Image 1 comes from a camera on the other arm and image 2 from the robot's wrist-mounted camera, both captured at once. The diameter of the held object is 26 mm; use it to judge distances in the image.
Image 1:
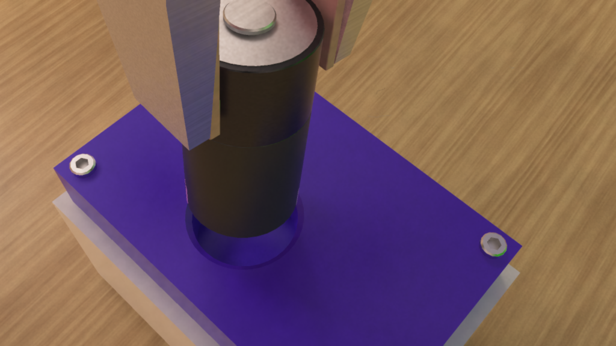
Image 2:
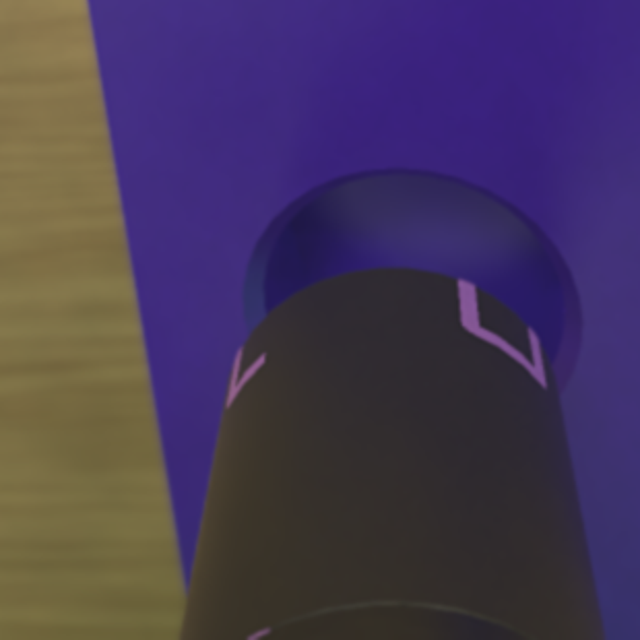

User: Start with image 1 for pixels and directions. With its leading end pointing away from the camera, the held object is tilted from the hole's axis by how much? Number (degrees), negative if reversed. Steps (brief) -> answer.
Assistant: If it were straight, the held object would be seen about 29° from end-on
It's seen about 36° from end-on
Its back end leans 36 - 29 = 7° away from the camera, so its leading end points toward the camera
=> -7

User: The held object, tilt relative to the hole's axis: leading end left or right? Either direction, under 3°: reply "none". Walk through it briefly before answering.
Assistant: Leading end at [242, 191]
50 mm back along its center line: [249, 19]
If it were straight, that would be at [229, 44]
The difference has a component of 22.9 px right
At about 5.98 px/mm, that's 22.9 / 5.98 = 3.8 mm
Its back end leans asin(3.8 / 50) = 4° that way, so its leading end points left
=> Left

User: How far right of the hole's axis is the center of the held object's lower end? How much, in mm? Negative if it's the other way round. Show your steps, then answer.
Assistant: Leading end at [242, 191], hole at [245, 214]
Gap along the axis ≈ 11.6 mm
Pushed straight in, it lands at [244, 213]
Its miss has a component of 0.4 px left
Scale that way ≈ 4.03 px/mm
Offset = 0.4 / 4.03 = 0.1 mm
=> -0.1

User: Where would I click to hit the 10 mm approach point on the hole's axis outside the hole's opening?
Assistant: [243, 195]

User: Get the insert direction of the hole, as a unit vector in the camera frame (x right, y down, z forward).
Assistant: [-0.05, 0.51, 0.86]

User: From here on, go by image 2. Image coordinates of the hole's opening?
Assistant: [409, 318]

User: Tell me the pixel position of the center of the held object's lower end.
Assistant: [392, 410]

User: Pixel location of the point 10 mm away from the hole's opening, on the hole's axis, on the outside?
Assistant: [394, 398]

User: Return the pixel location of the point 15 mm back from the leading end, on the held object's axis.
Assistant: [392, 561]

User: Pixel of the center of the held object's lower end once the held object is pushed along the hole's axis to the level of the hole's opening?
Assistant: [409, 316]
